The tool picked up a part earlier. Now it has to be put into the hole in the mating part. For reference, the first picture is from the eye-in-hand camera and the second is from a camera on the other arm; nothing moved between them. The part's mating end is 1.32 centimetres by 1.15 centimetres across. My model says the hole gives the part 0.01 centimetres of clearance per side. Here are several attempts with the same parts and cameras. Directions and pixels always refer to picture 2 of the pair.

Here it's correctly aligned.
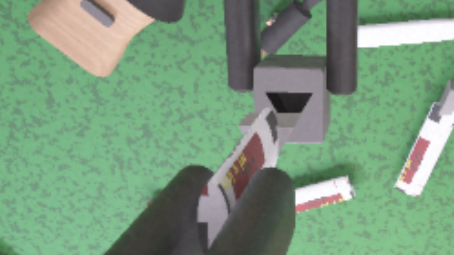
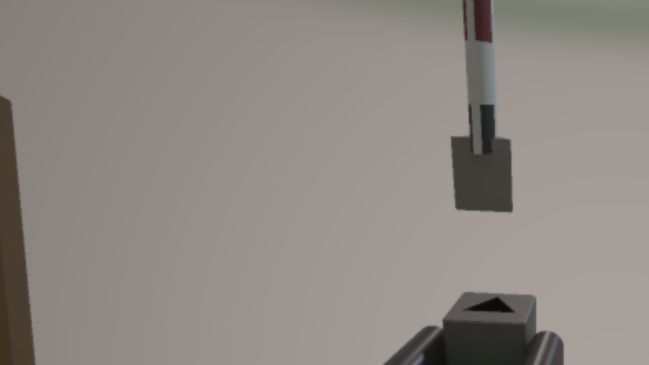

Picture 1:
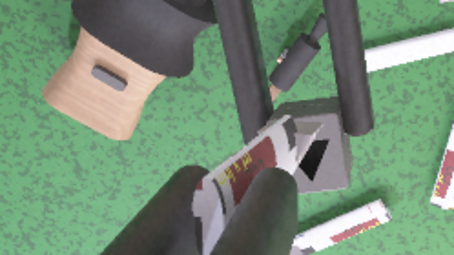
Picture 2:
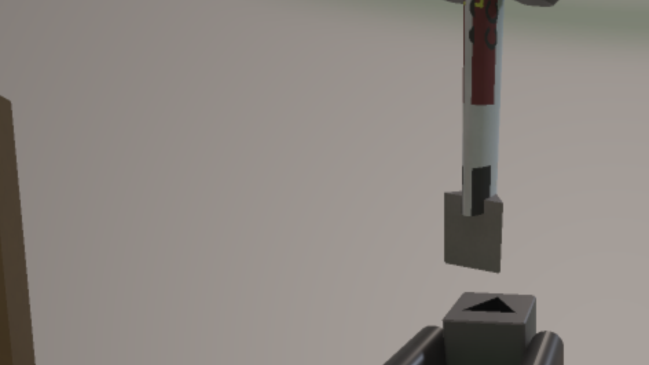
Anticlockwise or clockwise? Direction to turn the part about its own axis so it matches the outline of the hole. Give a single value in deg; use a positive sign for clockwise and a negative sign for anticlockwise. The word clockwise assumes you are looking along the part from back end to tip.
-9
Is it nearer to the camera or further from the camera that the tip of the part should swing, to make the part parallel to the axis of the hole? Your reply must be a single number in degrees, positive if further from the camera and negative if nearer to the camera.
-4
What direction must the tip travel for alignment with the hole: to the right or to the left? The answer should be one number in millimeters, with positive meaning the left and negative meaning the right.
-2.7
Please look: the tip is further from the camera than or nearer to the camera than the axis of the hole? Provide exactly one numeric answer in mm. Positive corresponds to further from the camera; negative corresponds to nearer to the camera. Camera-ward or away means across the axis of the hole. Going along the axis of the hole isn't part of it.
-8.8
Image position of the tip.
x=478, y=263
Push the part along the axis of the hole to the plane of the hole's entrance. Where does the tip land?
x=481, y=318

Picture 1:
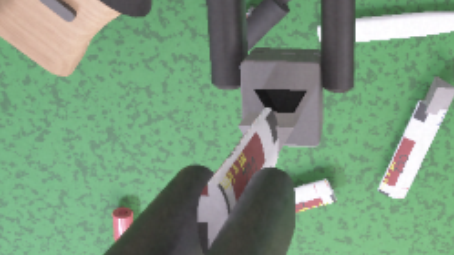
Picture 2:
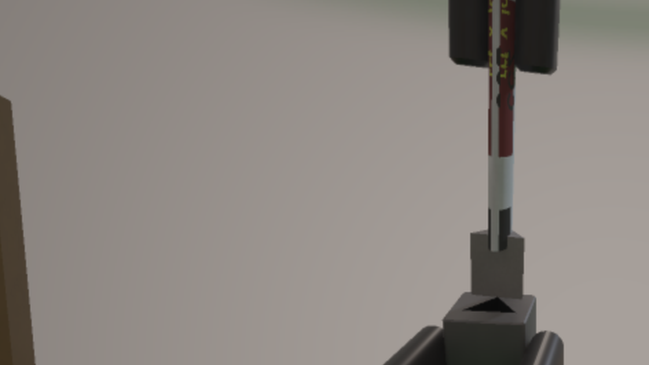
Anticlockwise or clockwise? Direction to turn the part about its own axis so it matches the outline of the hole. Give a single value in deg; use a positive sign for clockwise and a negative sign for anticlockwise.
0
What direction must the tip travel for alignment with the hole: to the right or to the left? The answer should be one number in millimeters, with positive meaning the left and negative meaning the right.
2.1
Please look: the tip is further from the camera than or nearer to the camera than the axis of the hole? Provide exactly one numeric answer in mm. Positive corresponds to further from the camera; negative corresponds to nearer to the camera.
4.9
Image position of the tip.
x=499, y=292
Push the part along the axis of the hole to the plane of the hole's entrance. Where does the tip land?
x=499, y=300
